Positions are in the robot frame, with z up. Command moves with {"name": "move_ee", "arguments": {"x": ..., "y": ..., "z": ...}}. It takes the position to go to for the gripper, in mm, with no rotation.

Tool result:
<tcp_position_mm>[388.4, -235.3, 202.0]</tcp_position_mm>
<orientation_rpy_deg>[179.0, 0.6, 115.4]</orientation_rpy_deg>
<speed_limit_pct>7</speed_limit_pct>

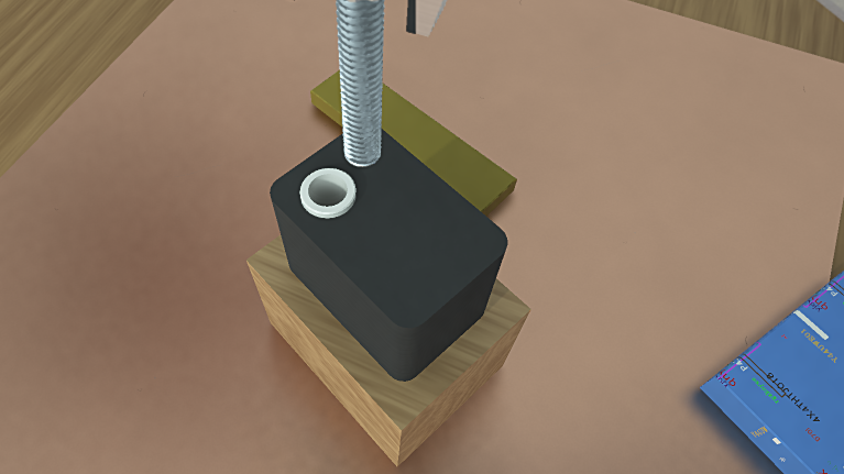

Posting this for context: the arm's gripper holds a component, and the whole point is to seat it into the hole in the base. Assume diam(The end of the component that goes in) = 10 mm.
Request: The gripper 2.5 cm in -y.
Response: {"name": "move_ee", "arguments": {"x": 388.4, "y": -260.3, "z": 202.0}}
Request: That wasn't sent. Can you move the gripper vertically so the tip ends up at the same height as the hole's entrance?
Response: {"name": "move_ee", "arguments": {"x": 388.4, "y": -235.3, "z": 184.7}}
